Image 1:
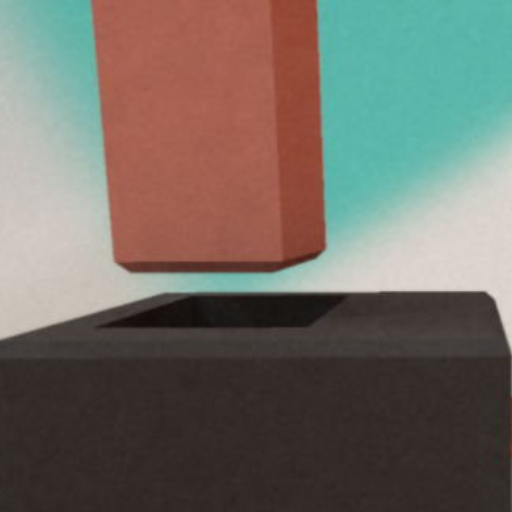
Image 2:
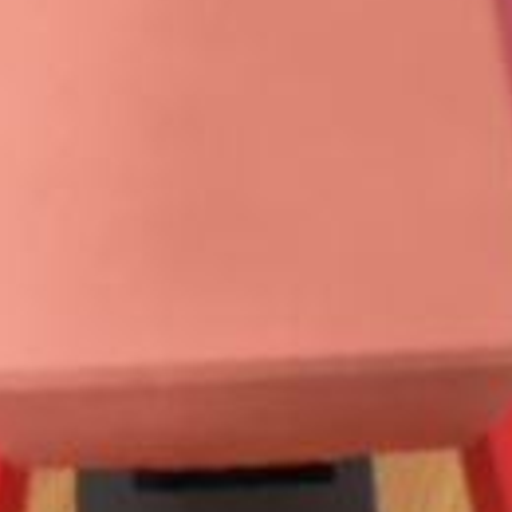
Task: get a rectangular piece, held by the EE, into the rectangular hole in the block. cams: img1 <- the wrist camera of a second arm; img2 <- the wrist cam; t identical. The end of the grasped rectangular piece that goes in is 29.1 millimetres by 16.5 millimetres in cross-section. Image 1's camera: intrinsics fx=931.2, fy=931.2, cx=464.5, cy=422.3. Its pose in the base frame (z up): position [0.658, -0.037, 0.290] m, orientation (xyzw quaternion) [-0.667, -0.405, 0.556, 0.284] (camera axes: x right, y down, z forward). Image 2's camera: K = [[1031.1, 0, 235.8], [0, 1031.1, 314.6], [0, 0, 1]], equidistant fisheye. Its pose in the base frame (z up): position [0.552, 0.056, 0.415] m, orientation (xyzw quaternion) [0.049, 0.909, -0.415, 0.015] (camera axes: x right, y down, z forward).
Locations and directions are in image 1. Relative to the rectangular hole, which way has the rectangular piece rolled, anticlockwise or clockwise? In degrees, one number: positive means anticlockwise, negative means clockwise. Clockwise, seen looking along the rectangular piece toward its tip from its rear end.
0
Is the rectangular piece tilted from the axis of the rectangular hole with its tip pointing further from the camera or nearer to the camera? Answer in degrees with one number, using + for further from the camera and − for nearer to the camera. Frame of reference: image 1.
0
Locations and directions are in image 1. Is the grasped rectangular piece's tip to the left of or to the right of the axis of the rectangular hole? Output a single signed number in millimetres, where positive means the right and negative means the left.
-0.3
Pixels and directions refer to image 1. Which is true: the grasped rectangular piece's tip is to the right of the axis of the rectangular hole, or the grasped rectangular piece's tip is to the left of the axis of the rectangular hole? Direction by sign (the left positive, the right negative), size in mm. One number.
0.3
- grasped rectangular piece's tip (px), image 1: [234, 265]
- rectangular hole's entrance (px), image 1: [240, 309]
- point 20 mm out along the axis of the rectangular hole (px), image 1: [229, 122]
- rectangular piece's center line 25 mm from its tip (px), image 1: [221, 28]
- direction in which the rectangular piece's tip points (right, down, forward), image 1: [0.00, 0.97, 0.22]
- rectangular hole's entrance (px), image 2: [231, 427]
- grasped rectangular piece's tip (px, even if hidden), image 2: [242, 415]
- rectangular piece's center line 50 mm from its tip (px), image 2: [237, 318]
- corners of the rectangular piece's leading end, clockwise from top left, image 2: [158, 377], [322, 369], [328, 454], [160, 462]
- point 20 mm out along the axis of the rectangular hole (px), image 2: [228, 398]
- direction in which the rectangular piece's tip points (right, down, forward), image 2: [0.02, 0.32, 0.95]
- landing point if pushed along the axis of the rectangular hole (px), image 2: [242, 422]
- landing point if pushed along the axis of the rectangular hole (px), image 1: [237, 307]
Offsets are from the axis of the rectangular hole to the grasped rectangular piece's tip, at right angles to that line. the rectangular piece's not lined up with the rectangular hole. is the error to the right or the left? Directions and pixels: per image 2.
to the right
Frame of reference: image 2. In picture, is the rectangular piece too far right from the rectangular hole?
Yes
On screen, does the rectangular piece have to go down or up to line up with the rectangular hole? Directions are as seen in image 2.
Down
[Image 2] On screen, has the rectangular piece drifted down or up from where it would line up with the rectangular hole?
Up
